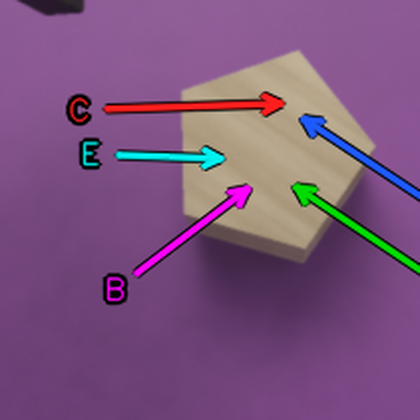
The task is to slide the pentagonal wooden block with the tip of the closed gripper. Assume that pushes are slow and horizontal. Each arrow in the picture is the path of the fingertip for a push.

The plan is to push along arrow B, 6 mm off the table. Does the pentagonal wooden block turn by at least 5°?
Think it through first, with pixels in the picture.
The push goes from (137, 273) to (247, 189).
In the picture, it goes mostly right.
The center of mass is at (269, 162). Projected to the push's height, it's at (270, 170).
The push's line passes through the center of mass.
Pushing right, through the center of mass, slides it with almost no turn.
Answer: No
